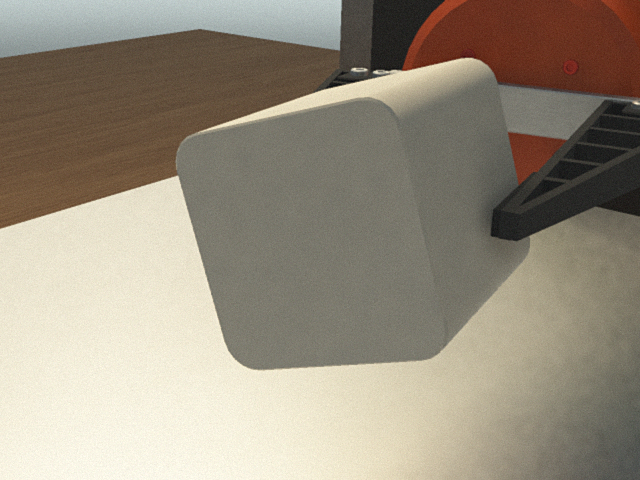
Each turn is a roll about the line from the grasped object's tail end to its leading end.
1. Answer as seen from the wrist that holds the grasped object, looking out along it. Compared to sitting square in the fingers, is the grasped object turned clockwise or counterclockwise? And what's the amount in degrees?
18.0 degrees clockwise
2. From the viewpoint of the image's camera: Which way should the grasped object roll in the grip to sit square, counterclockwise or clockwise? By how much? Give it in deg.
18.0 degrees clockwise
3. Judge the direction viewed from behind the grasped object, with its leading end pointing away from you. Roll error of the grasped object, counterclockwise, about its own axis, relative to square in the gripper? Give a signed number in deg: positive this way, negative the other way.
-18.0
